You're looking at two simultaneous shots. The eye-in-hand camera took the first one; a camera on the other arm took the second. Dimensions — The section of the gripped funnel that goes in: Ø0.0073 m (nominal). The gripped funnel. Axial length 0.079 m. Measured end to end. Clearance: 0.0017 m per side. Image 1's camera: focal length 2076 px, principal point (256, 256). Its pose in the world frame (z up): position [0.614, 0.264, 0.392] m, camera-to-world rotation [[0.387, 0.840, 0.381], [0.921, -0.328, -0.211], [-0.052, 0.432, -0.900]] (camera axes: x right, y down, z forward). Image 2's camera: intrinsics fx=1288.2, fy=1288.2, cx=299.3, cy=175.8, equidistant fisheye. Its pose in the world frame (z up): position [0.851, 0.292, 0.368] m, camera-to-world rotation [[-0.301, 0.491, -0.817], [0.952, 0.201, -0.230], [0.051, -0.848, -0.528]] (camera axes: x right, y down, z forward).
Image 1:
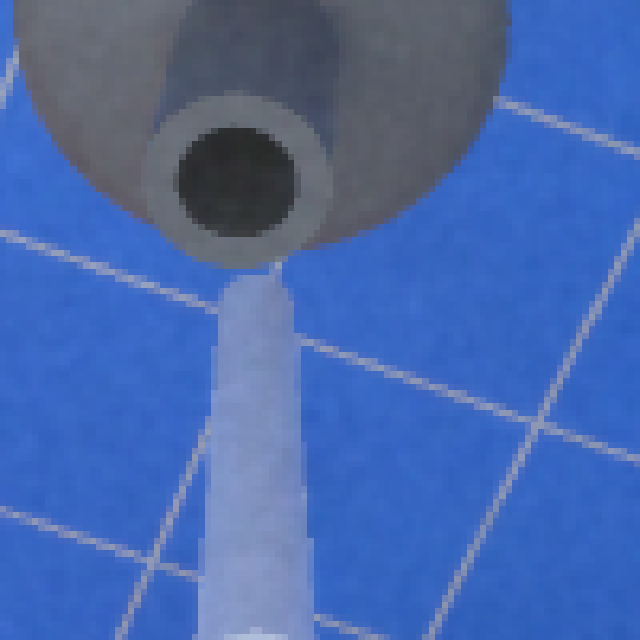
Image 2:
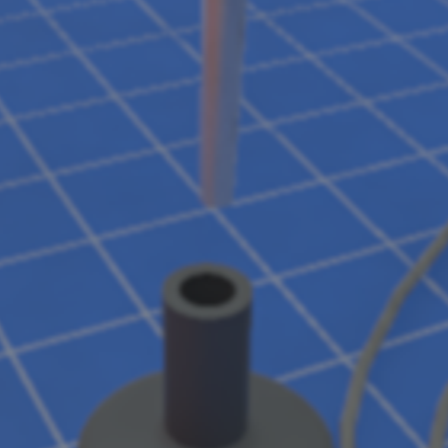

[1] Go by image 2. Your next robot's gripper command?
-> Swing the gripped funnel's rear end 3° to the far side, pivoting on its tip. Shift the gripped funnel 1.3 mm left and 2.6 mm to the far side. Then push it straight in.
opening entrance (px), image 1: (237, 183)
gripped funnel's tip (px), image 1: (256, 306)
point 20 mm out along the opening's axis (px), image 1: (221, 285)
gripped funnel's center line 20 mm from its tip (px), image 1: (256, 446)
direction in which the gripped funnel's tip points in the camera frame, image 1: [0.00, -0.46, 0.89]
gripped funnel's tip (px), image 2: (216, 198)
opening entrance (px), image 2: (207, 289)
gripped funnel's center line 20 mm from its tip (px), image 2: (220, 98)
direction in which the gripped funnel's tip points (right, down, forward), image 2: [-0.07, 0.81, 0.58]
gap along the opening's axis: 21.5 mm
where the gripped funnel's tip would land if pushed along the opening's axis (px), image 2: (214, 298)
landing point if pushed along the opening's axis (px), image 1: (268, 194)
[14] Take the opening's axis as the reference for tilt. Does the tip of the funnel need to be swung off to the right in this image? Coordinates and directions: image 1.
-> Yes.
